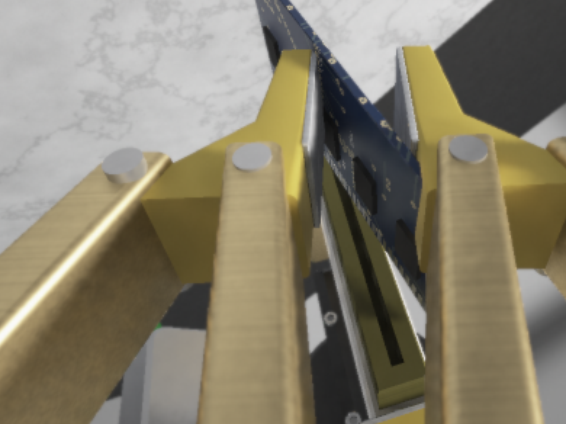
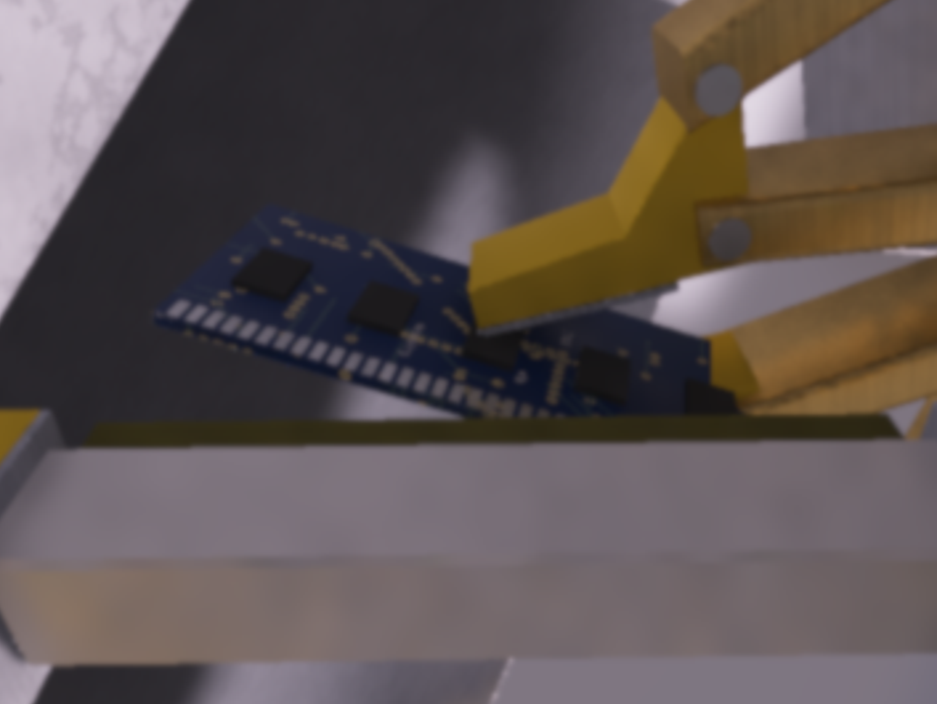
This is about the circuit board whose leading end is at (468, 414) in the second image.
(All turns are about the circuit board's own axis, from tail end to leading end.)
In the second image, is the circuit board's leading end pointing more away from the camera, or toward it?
toward

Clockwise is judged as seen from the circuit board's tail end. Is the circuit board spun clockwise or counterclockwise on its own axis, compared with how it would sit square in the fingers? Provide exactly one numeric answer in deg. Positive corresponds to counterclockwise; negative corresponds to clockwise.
28

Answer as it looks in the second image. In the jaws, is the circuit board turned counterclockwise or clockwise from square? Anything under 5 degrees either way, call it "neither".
clockwise

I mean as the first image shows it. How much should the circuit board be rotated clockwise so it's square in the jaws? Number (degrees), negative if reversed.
28

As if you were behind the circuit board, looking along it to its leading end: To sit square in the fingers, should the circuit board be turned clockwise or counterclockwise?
clockwise
